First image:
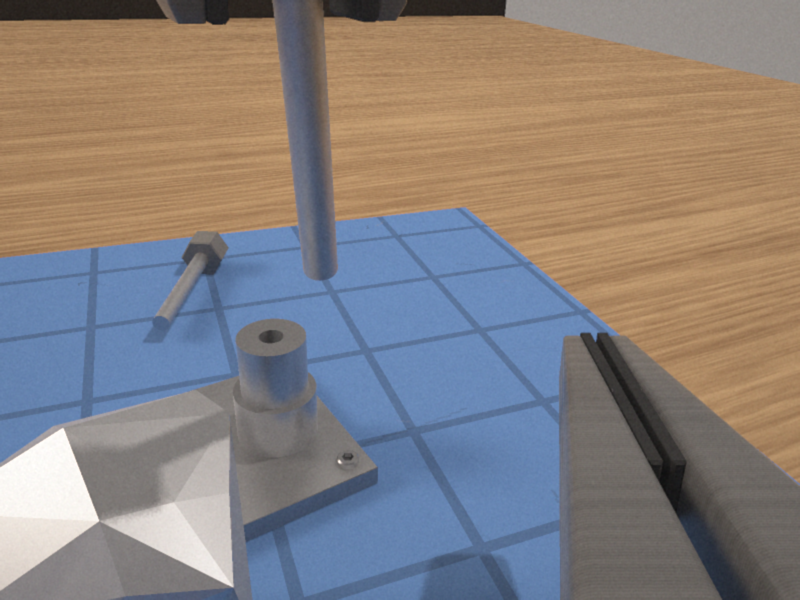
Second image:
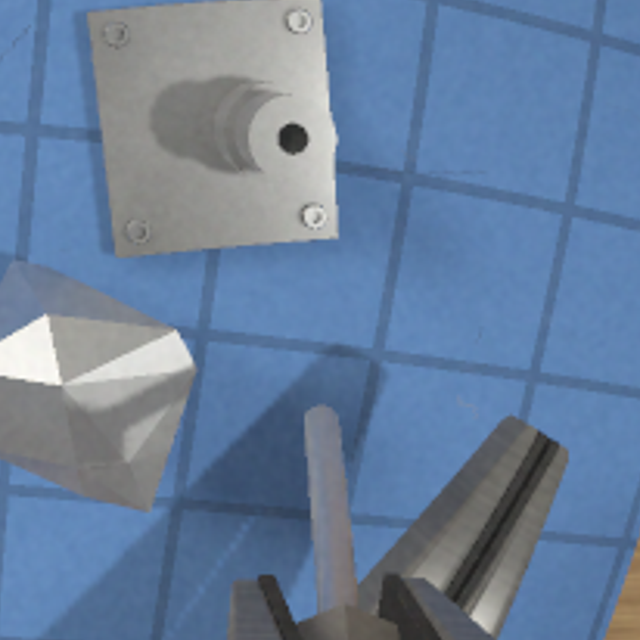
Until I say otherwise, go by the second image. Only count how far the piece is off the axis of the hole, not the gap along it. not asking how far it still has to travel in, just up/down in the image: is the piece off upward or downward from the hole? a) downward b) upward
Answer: a
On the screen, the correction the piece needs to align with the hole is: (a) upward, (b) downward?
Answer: (a) upward
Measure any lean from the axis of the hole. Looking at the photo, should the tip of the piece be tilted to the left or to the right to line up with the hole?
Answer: To the left.
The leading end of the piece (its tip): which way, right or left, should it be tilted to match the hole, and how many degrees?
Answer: Left, 8°
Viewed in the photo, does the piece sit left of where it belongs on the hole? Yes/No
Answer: Yes
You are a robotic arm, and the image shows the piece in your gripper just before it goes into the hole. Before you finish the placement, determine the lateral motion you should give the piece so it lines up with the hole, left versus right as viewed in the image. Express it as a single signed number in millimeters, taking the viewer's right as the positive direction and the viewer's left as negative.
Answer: +1.4 mm
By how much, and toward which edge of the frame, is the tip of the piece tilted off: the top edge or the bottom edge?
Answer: 17° toward the top edge
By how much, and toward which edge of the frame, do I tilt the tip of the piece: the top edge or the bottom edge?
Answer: 17° toward the bottom edge
